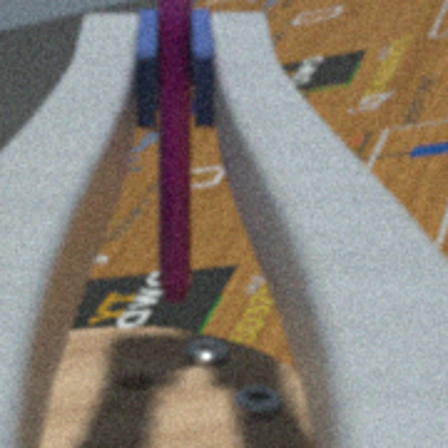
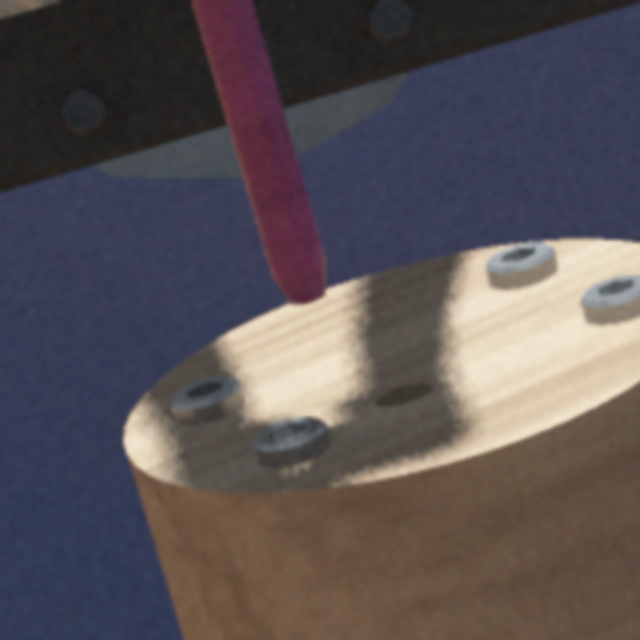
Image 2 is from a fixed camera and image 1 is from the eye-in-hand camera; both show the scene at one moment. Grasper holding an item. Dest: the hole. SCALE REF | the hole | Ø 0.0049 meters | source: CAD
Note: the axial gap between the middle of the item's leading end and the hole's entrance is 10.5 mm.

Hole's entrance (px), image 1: (134, 380)
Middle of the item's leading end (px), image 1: (174, 298)
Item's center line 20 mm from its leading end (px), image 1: (174, 152)
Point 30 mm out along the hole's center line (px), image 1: (132, 158)
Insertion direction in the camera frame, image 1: [0.01, 1.00, 0.09]
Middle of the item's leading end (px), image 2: (308, 298)
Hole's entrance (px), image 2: (403, 391)
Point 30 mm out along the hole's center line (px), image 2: (308, 43)
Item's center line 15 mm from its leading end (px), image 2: (257, 122)
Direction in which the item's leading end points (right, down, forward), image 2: [0.29, 0.88, 0.37]
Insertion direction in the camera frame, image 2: [0.28, 0.88, 0.39]
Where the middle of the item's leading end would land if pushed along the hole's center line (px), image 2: (341, 417)
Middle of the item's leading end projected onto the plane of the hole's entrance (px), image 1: (175, 374)
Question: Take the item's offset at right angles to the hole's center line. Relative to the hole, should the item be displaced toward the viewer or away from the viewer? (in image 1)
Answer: Toward the viewer
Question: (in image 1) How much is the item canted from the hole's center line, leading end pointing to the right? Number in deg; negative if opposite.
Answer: -1
